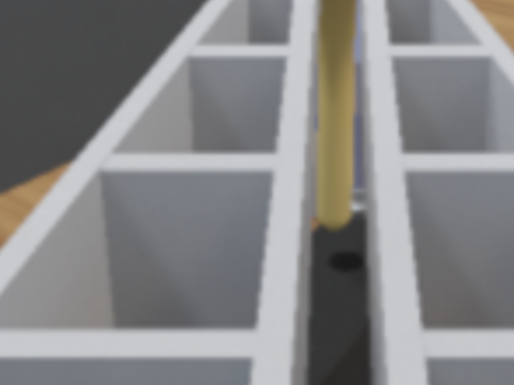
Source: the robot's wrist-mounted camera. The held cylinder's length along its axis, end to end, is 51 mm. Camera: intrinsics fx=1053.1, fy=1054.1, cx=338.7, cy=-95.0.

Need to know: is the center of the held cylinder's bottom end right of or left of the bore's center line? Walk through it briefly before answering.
Tip at (333, 226), bore at (346, 261)
Gap along the axis ≈ 6.3 mm
Pushed straight in, it lands at (334, 269)
Its miss has a component of 12.1 px left
Scale that way ≈ 7.55 px/mm
Offset = 12.1 / 7.55 = 1.6 mm
=> left
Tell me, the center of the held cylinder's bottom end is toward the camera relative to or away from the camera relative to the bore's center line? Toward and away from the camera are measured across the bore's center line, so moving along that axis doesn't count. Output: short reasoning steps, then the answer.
Tip at (333, 226), bore at (346, 261)
Gap along the axis ≈ 6.3 mm
Pushed straight in, it lands at (334, 269)
Its miss has a component of 8.1 px toward the camera
Scale that way ≈ 4.29 px/mm
Offset = 8.1 / 4.29 = 1.9 mm
=> toward
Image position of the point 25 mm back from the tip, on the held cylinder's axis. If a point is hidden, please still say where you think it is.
(337, 45)
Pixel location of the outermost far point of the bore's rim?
(345, 251)
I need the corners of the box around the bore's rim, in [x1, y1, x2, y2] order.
[327, 251, 364, 272]
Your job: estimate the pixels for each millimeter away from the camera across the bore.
4.2
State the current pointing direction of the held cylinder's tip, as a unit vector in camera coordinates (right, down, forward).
[-0.02, 0.97, 0.23]
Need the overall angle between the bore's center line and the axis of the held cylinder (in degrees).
2°
